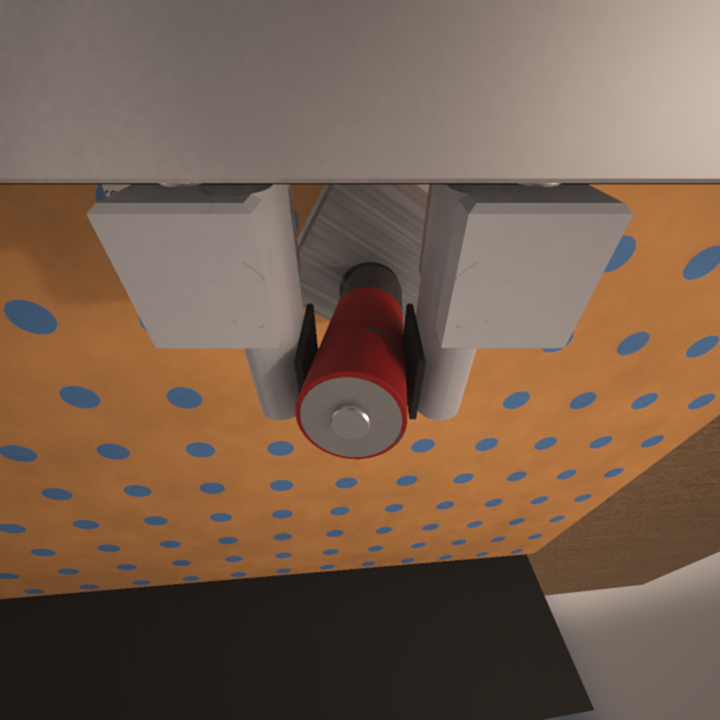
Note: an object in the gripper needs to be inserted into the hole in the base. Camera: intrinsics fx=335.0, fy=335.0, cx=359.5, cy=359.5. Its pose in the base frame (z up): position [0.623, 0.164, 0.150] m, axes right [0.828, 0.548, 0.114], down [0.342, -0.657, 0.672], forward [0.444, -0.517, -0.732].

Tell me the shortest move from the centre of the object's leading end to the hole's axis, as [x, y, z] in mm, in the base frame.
[-1.2, -0.3, -0.2]
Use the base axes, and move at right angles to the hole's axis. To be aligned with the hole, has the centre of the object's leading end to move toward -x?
yes
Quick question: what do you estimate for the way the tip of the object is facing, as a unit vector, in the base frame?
[0.29, -0.06, -0.96]
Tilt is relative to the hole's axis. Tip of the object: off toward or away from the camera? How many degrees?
Away, 9°
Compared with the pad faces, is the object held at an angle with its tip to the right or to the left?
right
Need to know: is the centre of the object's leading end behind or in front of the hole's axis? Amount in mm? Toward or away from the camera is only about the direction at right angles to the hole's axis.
0 mm
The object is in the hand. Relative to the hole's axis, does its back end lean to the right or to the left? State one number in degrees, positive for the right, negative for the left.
-5
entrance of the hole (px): (369, 290)
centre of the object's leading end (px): (372, 294)
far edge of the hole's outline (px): (371, 316)
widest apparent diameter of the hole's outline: 60 px
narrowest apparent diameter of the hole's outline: 55 px
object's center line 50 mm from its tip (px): (360, 364)
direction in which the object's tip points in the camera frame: [0.09, -0.50, 0.86]
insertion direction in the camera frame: [0.00, -0.62, 0.78]
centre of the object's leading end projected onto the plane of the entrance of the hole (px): (372, 291)
